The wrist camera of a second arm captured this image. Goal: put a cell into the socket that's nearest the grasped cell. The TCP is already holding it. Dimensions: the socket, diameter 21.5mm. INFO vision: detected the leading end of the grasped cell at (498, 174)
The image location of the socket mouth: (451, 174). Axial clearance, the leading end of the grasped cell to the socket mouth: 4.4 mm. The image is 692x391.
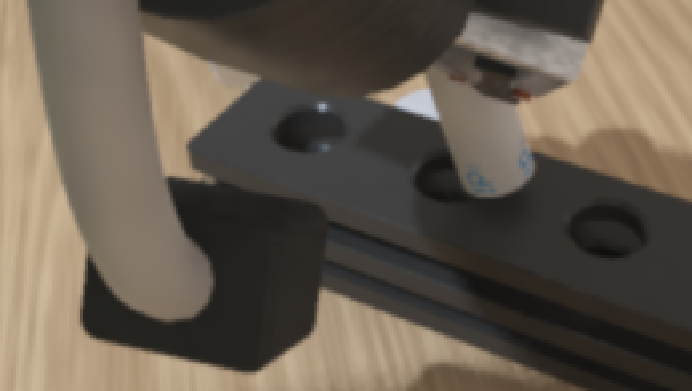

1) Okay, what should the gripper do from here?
Tilt the cell's upper end 16.8 degrees right and 3.3 degrees toward the camera, pivoting on its tip. Move the cell 13.3 mm left and 4.1 mm away from the camera. Then push it straight in.
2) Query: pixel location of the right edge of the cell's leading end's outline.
(534, 166)
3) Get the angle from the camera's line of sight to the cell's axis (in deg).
54.1 degrees
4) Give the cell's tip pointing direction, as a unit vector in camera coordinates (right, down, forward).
[0.24, 0.80, 0.55]
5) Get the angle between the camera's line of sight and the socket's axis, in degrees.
49.3 degrees
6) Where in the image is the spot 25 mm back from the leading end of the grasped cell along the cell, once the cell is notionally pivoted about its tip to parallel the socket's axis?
(501, 103)
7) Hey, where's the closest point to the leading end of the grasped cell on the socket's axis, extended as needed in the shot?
(452, 163)
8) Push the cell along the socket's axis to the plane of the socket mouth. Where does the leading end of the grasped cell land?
(497, 185)
